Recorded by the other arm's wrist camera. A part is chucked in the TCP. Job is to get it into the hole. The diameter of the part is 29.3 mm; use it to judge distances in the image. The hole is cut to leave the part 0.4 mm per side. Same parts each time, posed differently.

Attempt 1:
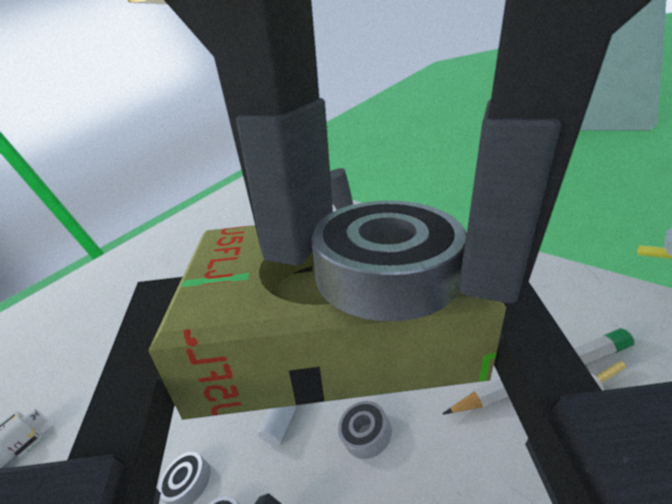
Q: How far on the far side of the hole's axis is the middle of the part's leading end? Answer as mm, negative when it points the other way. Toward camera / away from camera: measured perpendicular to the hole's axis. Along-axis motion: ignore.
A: -8
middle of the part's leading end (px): (386, 273)

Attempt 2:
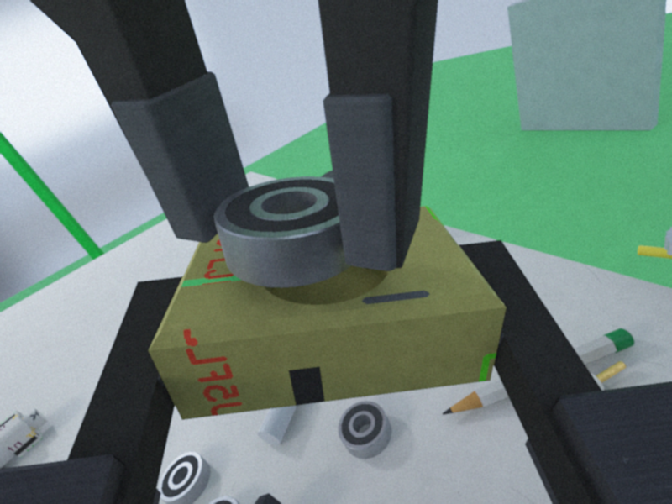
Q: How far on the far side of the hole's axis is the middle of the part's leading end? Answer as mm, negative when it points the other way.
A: -3
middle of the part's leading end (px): (295, 245)

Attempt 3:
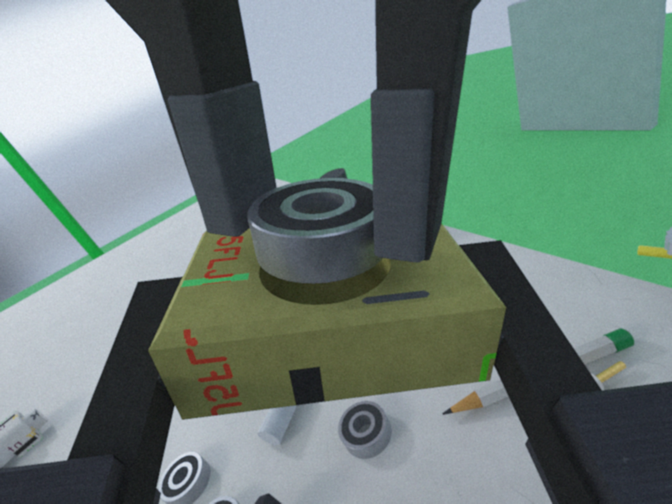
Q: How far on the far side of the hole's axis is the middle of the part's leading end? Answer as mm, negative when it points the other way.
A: 0
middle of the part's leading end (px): (322, 244)

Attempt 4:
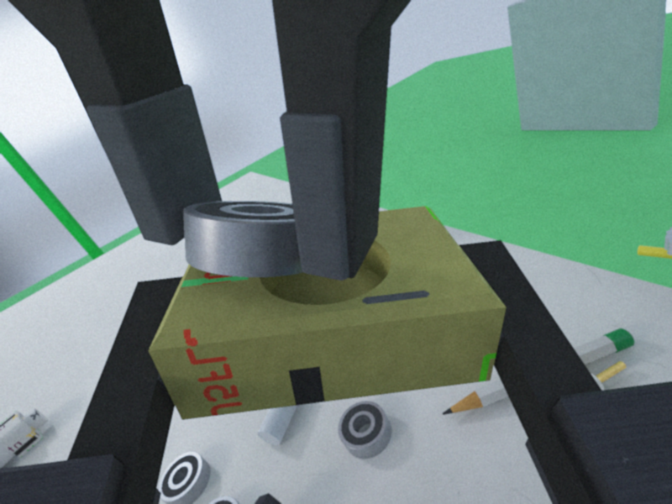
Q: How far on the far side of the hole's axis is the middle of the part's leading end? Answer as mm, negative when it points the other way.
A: 0
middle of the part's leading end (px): (258, 255)

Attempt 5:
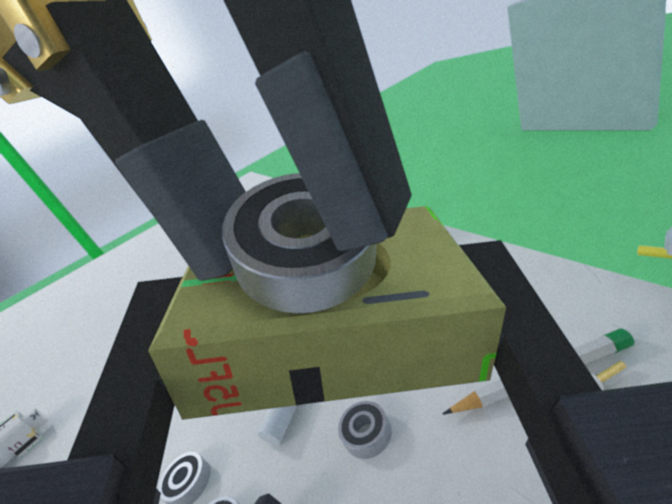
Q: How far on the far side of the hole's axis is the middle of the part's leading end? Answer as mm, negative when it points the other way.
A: -5
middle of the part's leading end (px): (305, 253)

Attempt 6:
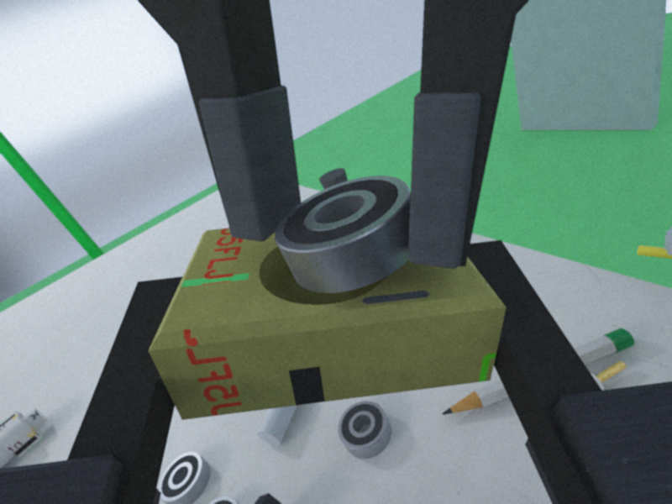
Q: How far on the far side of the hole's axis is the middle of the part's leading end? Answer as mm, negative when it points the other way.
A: -2
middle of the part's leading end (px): (354, 248)

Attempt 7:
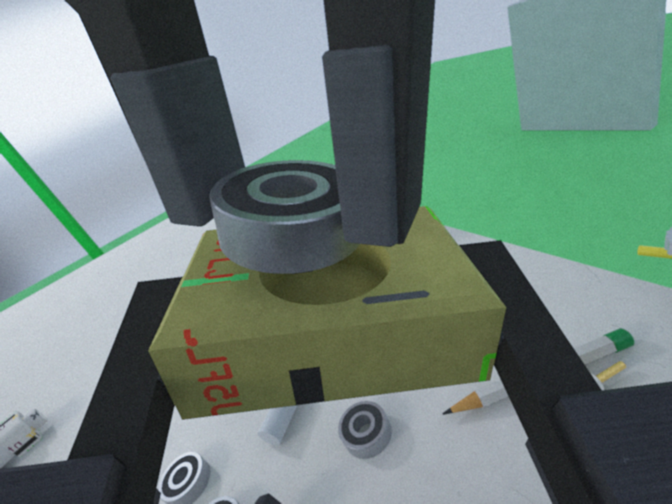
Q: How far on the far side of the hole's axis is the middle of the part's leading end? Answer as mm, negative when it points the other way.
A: -3
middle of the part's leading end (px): (292, 231)

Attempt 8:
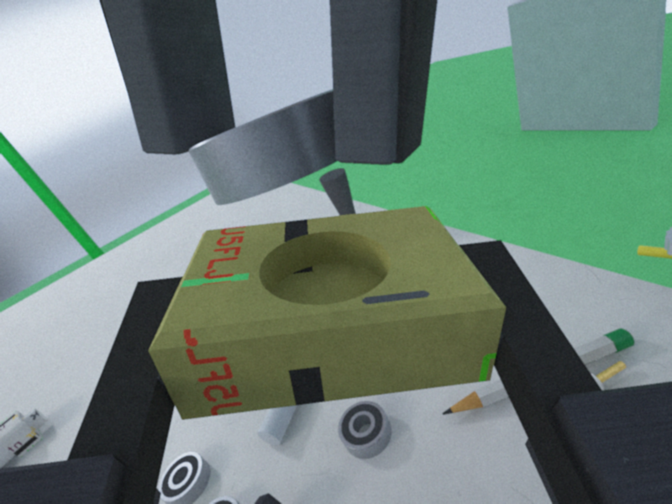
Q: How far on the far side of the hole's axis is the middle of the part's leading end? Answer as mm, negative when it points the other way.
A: -3
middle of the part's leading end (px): (289, 171)
